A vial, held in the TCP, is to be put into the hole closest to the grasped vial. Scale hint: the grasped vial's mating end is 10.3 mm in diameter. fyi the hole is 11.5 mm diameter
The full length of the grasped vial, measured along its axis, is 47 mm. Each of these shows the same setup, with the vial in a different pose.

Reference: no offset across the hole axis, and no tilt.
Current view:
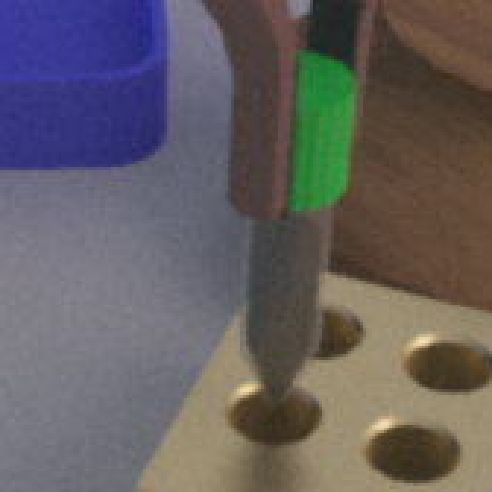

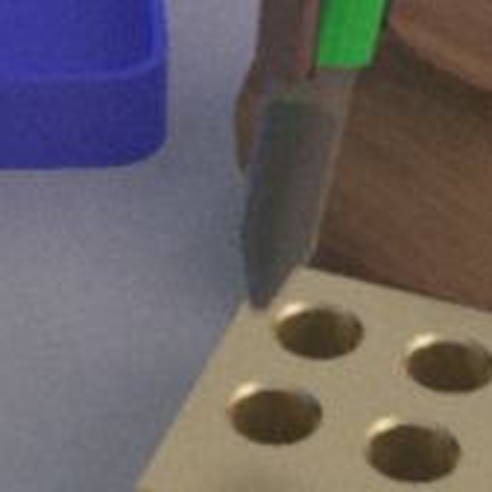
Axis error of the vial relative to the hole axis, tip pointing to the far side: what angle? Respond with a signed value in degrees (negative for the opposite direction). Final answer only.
-16
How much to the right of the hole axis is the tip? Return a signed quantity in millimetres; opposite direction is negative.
-3.0
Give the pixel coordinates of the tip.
(257, 312)
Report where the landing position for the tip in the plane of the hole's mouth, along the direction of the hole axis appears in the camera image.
(251, 402)
